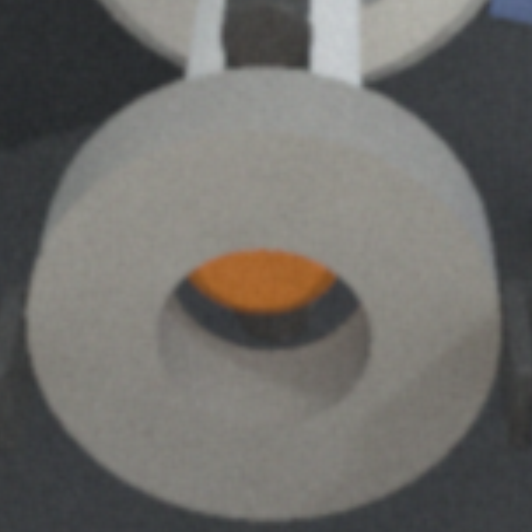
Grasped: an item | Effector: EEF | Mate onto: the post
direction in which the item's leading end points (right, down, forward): [0.00, -0.57, 0.82]
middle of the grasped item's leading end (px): [269, 268]

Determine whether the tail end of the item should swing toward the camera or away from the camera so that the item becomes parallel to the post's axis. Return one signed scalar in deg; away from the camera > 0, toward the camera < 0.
0

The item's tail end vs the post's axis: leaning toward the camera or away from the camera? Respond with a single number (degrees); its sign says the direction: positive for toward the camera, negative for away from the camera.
0
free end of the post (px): [260, 253]

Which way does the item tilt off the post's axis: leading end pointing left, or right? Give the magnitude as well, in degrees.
0°

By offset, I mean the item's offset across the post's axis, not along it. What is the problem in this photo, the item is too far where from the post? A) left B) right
B

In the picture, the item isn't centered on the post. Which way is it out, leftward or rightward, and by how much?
Rightward, 0.9 mm
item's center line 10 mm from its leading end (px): [265, 324]
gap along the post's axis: 3.5 mm
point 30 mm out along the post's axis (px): [247, 434]
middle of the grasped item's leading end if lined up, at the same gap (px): [259, 272]
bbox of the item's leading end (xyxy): [46, 68, 490, 441]
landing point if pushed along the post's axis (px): [270, 249]
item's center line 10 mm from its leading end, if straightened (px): [265, 324]
